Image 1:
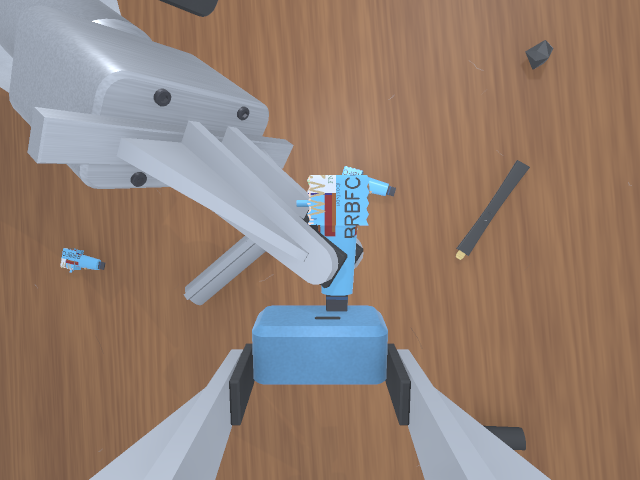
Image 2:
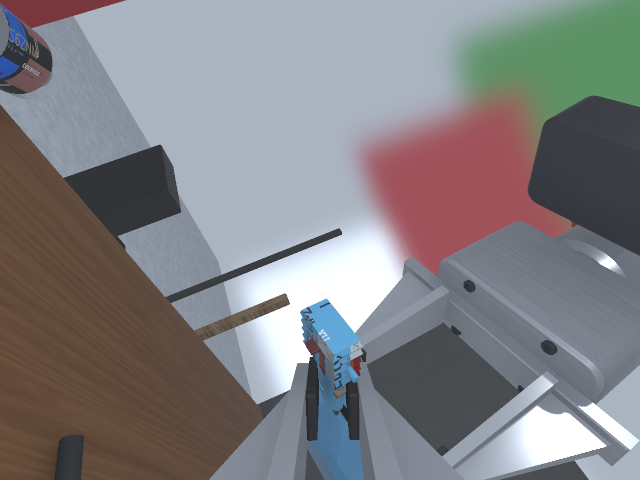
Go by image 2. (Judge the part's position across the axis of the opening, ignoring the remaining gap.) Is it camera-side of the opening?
No.
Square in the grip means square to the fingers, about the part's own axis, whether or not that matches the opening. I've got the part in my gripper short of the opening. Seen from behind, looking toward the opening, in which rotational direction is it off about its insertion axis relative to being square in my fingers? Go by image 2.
Counter-clockwise
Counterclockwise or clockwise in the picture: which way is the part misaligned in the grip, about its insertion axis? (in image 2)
counterclockwise
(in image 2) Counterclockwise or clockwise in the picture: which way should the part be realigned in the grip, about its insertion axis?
clockwise
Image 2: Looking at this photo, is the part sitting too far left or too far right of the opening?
It's sitting too far left.
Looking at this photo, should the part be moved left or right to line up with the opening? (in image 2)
It should be moved right.
